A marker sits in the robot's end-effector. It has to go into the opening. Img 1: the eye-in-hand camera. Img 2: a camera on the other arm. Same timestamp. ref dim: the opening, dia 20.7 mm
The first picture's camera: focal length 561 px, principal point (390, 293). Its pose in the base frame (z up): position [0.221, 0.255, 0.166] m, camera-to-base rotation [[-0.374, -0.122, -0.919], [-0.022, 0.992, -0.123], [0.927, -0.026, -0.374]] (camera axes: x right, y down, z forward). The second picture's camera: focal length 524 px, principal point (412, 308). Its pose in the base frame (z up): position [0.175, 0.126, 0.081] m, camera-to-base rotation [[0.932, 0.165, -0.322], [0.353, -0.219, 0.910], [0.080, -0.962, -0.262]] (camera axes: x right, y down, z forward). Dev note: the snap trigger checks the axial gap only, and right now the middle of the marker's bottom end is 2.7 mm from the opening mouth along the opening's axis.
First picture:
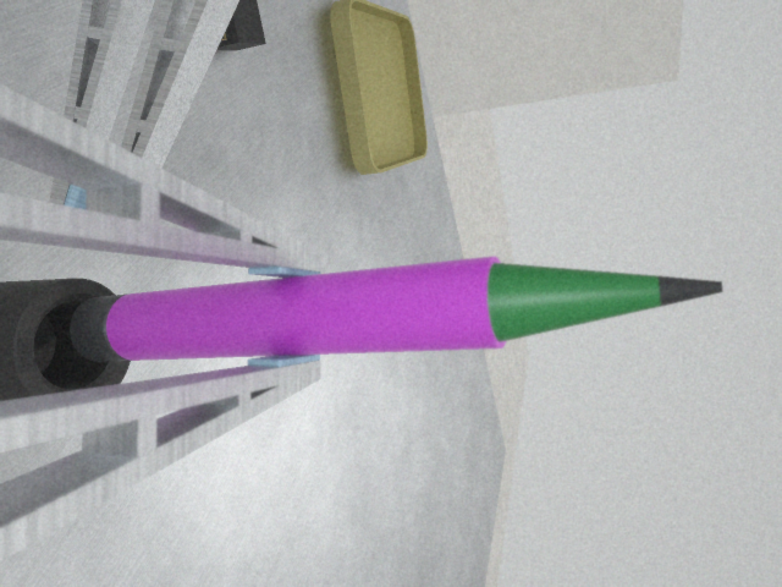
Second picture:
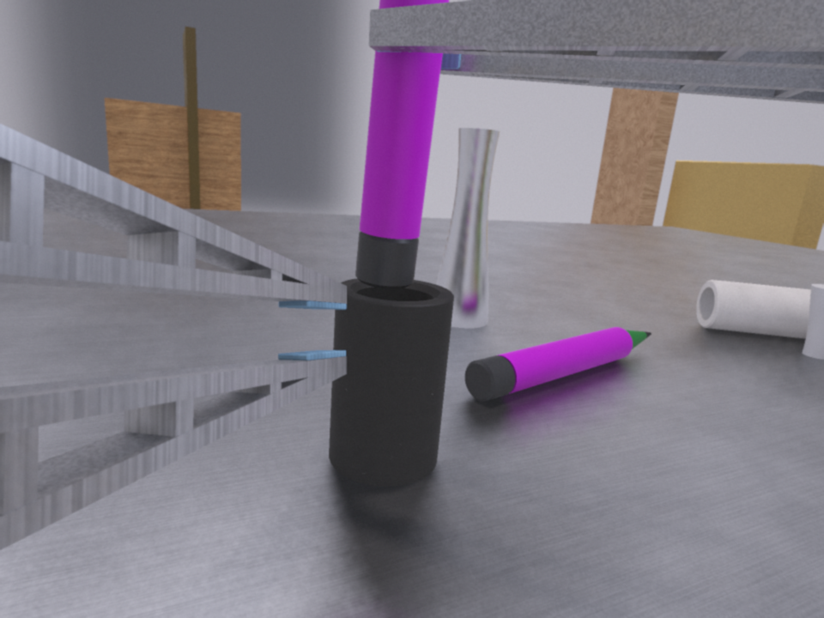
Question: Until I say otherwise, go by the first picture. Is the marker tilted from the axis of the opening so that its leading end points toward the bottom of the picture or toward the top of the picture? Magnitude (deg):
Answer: 2° down
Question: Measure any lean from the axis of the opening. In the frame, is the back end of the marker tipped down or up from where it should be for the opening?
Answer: up
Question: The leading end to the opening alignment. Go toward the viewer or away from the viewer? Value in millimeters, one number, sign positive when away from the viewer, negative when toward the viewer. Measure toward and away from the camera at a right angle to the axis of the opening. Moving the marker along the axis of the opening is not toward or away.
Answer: -2
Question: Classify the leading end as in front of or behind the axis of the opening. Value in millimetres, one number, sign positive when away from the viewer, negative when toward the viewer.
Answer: +2
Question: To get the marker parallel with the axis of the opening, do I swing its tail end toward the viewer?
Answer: no
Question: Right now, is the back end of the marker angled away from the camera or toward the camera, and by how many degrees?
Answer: Toward the camera, 3 degrees
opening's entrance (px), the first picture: (81, 344)
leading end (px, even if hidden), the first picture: (97, 329)
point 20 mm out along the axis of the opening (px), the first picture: (146, 345)
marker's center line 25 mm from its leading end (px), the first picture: (175, 324)
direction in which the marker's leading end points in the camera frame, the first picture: [-0.90, 0.07, 0.42]
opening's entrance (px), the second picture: (395, 289)
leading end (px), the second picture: (384, 281)
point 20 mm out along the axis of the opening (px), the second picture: (401, 213)
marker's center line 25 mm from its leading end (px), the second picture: (394, 183)
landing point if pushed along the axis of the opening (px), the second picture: (383, 291)
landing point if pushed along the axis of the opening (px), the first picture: (89, 329)
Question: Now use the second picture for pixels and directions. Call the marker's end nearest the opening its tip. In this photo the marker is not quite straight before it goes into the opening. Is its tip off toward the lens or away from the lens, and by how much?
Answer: Away from the lens, 3°
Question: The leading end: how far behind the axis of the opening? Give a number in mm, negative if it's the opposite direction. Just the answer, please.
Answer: -3
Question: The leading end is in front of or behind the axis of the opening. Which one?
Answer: in front
